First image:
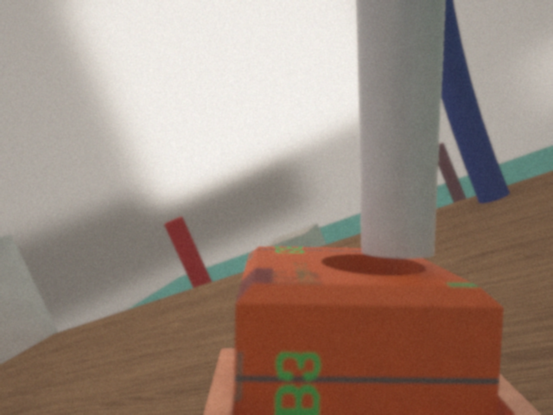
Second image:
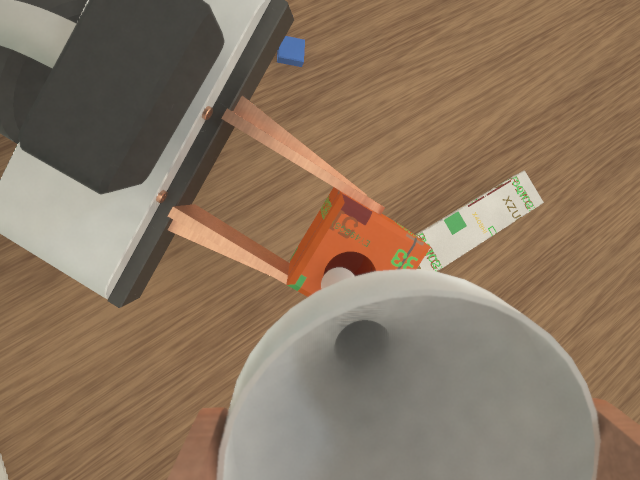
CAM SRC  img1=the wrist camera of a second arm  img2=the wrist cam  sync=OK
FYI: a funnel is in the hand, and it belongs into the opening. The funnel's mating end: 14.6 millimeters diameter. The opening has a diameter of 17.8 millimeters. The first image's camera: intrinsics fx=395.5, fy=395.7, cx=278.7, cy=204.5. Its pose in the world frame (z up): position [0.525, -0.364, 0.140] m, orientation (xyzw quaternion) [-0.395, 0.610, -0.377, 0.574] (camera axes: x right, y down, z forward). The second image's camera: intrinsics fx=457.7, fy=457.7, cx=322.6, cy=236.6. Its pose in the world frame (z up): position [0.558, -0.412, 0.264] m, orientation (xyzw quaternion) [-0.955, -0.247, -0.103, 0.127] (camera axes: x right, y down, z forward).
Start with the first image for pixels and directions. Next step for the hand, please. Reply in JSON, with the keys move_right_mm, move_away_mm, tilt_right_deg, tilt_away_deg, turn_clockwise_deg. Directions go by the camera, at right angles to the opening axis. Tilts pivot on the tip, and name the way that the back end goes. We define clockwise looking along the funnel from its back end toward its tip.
{"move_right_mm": -4.0, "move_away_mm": 1.4, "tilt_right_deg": 2, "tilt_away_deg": -2, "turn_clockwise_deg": 0}
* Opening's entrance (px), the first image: [372, 263]
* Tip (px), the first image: [397, 252]
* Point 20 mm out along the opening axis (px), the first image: [376, 148]
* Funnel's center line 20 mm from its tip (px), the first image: [398, 133]
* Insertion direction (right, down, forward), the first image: [-0.02, 1.00, 0.06]
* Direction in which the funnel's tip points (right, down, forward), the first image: [0.00, 1.00, 0.03]
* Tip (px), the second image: [338, 284]
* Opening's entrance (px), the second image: [350, 277]
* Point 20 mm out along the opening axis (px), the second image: [356, 296]
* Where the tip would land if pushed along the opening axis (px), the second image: [338, 282]
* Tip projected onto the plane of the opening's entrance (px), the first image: [396, 267]
